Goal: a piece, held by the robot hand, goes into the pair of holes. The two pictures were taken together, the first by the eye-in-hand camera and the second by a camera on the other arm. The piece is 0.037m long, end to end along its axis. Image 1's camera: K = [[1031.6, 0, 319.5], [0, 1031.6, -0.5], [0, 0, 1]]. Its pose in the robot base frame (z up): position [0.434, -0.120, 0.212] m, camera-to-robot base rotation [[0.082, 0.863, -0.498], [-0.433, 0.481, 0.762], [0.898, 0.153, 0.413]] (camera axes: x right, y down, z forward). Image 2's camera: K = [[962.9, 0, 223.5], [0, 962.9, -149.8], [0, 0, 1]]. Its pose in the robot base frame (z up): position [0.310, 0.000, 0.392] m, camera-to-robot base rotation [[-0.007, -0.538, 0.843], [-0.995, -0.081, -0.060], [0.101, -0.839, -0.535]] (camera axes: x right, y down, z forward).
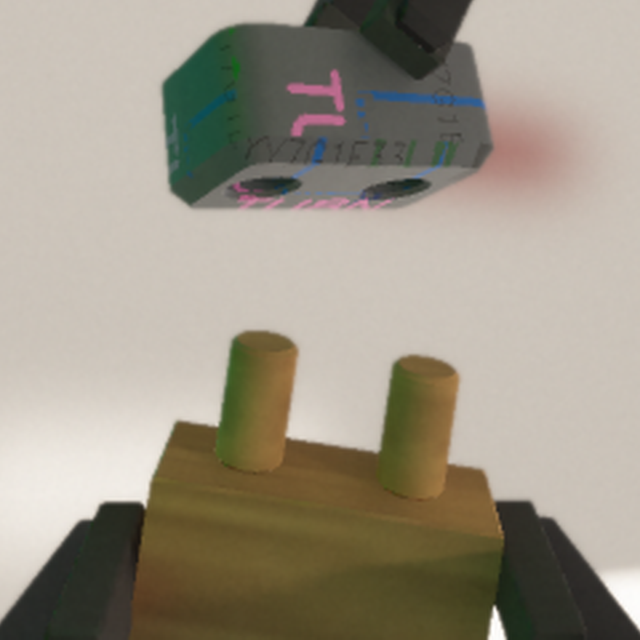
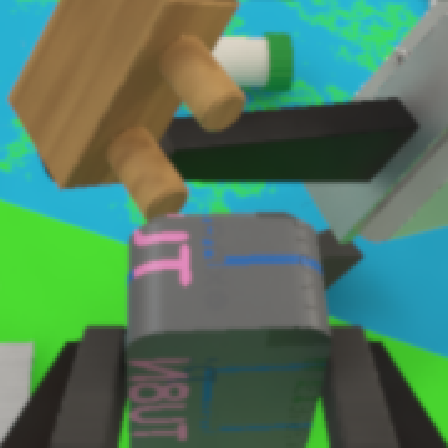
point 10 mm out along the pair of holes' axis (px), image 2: (212, 215)
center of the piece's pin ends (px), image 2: (197, 161)
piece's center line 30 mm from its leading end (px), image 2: (107, 37)
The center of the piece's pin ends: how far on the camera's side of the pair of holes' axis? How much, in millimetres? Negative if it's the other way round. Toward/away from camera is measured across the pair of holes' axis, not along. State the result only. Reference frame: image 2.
0.2
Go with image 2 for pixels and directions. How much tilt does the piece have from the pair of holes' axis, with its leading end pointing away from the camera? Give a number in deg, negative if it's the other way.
0.5
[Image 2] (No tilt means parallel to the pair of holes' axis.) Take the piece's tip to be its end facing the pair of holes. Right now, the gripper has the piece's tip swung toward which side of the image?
Right
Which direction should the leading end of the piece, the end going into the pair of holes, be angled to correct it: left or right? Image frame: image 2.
left
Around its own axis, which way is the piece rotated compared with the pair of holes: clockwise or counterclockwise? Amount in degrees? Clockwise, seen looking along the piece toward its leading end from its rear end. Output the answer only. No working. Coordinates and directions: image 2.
counterclockwise, 31.4 deg
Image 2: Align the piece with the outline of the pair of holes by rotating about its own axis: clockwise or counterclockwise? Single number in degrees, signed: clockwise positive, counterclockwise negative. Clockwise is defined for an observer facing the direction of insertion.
31.4
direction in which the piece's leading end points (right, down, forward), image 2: [0.55, 0.52, -0.66]
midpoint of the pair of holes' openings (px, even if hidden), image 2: (216, 281)
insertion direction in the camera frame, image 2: [0.06, 0.61, -0.79]
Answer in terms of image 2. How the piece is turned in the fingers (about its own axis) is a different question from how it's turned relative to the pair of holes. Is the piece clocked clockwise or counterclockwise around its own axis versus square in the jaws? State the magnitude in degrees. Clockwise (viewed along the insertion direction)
counterclockwise, 2.2 deg
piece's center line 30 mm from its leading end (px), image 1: (309, 603)
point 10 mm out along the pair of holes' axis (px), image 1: (342, 270)
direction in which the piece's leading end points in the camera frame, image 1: [0.15, -0.99, -0.01]
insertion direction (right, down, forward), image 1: [-0.13, -0.90, 0.41]
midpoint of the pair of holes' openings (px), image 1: (331, 189)
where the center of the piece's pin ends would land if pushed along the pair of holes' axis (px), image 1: (323, 193)
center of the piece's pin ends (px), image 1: (346, 353)
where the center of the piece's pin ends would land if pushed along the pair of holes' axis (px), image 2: (202, 281)
